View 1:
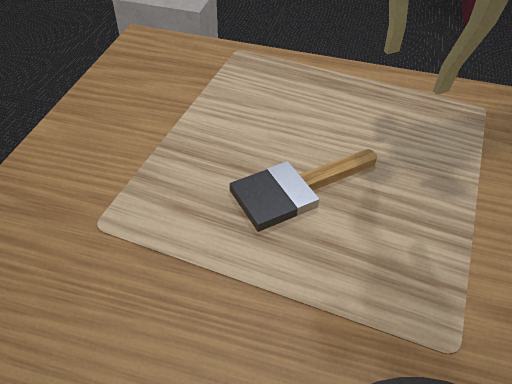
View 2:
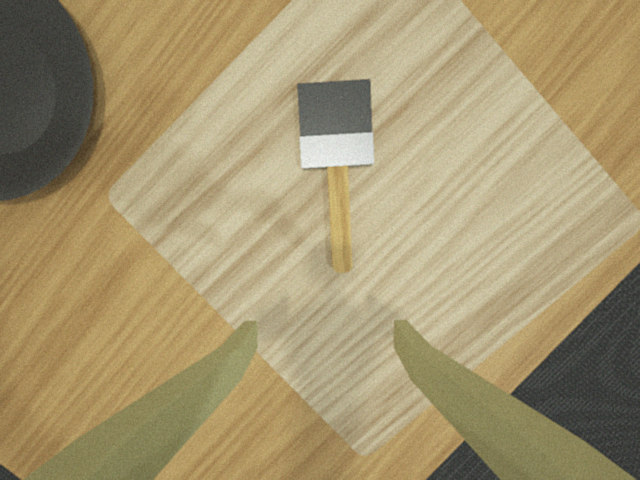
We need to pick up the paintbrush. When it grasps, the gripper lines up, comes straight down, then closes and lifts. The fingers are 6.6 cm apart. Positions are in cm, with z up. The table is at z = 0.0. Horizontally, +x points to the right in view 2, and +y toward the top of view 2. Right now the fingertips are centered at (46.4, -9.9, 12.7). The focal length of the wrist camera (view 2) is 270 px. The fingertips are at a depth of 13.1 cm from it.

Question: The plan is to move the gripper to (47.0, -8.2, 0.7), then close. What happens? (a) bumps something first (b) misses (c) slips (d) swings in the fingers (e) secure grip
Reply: e

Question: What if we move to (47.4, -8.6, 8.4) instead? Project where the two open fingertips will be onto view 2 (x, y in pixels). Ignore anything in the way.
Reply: (288, 286) and (392, 285)

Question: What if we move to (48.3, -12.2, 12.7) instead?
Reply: (297, 379) and (432, 379)
